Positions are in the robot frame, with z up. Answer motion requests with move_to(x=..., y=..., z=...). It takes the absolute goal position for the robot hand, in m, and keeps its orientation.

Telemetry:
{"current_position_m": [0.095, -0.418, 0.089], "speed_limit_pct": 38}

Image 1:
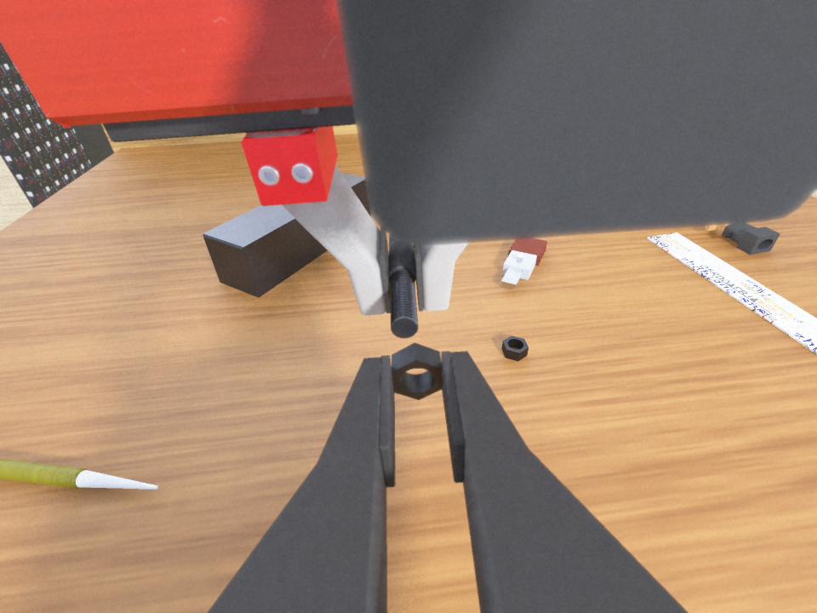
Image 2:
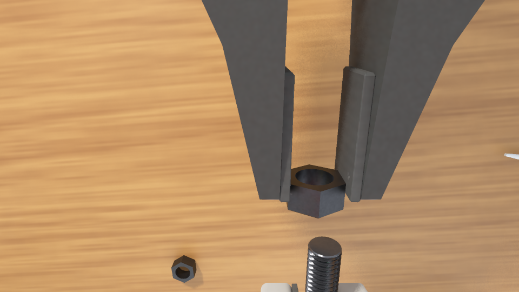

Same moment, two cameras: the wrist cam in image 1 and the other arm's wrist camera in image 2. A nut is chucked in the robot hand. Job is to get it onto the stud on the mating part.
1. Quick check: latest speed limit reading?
38%
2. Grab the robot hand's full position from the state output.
[0.095, -0.418, 0.089]
